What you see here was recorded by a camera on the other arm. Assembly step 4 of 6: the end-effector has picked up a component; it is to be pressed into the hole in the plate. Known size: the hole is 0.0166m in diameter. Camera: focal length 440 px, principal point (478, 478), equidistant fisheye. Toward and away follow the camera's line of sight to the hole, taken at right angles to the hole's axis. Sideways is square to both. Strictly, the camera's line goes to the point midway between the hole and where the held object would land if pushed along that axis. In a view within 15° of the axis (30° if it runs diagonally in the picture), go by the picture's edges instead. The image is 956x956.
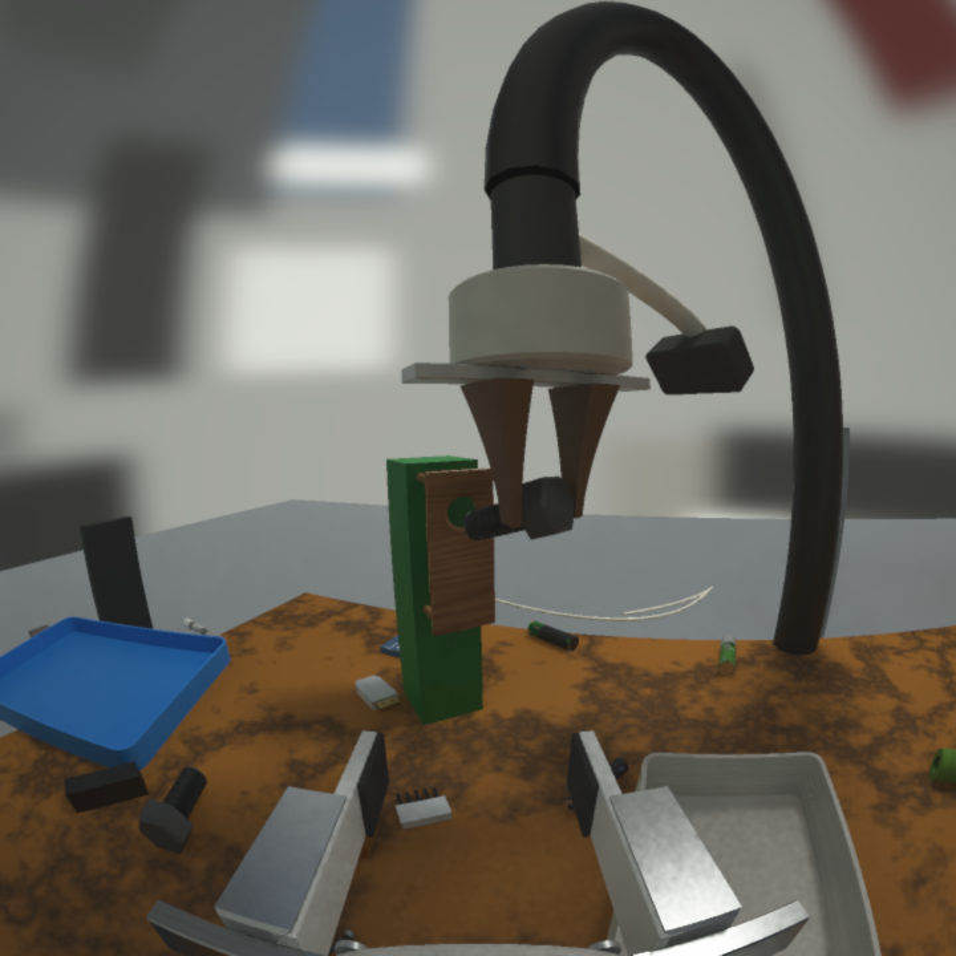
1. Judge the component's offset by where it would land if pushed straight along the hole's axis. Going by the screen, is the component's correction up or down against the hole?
The correction is up on the screen.
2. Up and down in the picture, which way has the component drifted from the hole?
Down
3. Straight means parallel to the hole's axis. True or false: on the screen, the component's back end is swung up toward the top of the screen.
True
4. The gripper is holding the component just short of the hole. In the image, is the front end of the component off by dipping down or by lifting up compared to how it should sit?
down
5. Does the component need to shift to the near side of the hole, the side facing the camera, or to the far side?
near
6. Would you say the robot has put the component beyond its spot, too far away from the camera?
Yes
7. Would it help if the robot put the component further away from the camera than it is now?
No
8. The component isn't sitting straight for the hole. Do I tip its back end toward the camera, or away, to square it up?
Toward
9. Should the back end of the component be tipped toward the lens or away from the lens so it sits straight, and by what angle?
Toward the lens, 15°
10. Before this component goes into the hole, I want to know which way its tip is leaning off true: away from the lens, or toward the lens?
Toward the lens
